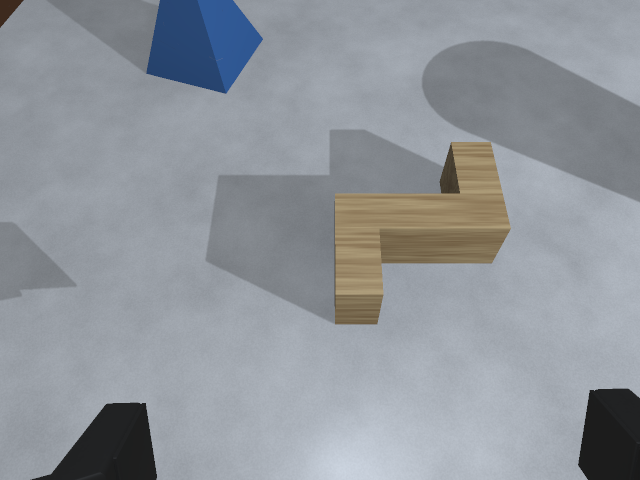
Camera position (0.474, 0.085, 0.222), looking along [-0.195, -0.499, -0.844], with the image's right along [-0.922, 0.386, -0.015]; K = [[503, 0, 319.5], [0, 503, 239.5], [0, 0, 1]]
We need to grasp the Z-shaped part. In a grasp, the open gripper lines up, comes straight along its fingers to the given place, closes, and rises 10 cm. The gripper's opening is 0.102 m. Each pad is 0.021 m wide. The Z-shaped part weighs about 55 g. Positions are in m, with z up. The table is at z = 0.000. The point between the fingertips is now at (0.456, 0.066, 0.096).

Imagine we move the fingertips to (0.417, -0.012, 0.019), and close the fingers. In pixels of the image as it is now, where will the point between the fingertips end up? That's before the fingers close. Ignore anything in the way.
(358, 271)

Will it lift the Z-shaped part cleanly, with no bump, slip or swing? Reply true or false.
true
